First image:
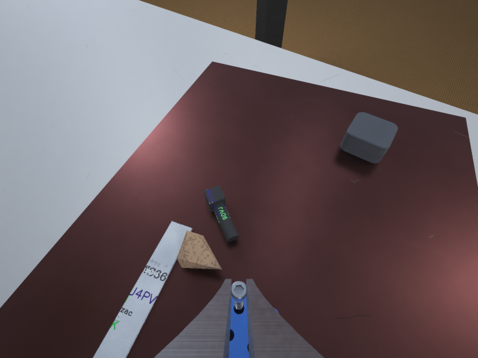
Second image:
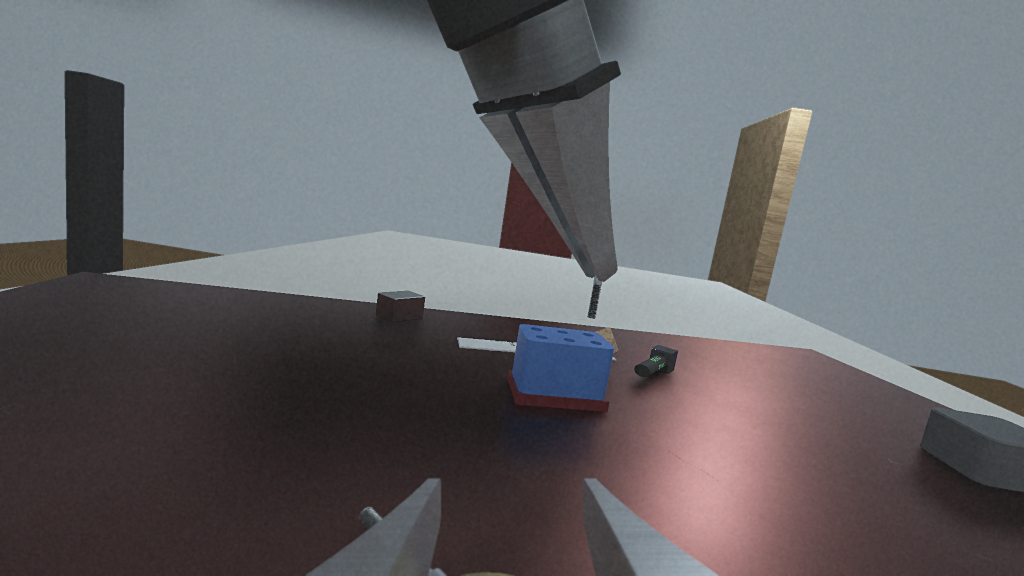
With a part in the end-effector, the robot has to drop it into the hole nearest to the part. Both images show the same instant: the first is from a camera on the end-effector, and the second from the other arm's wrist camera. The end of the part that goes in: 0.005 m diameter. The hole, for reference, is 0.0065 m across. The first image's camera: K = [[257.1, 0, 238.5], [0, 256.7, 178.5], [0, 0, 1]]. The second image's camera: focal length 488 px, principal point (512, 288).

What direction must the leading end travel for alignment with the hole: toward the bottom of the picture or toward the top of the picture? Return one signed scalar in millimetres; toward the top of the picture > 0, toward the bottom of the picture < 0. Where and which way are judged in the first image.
0.0
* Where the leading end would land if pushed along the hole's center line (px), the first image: (239, 308)
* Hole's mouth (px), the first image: (238, 308)
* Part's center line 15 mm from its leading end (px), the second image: (596, 291)
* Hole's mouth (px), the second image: (588, 334)
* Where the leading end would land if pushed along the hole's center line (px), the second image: (588, 334)
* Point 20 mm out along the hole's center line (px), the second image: (594, 300)
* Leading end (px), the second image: (591, 317)
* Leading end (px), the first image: (239, 305)
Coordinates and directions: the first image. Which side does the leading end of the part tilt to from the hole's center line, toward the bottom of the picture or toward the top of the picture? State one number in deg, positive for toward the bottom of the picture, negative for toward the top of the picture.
0
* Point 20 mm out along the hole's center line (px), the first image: (238, 301)
